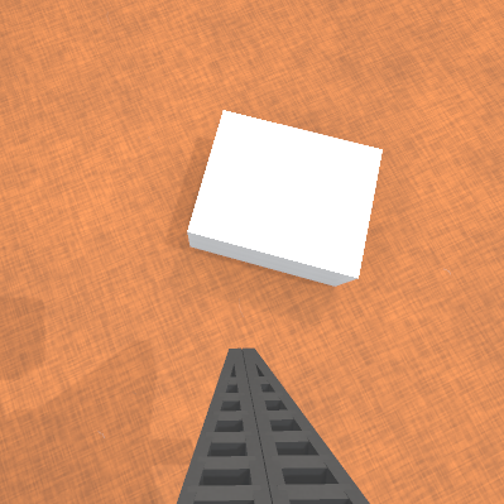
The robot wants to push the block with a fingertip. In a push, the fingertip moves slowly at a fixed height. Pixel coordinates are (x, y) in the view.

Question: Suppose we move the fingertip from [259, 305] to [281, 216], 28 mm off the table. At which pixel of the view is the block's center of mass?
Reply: [280, 200]

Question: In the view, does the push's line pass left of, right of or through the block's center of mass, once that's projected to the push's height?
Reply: Through it

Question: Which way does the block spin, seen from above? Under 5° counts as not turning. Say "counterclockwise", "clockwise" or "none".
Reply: none
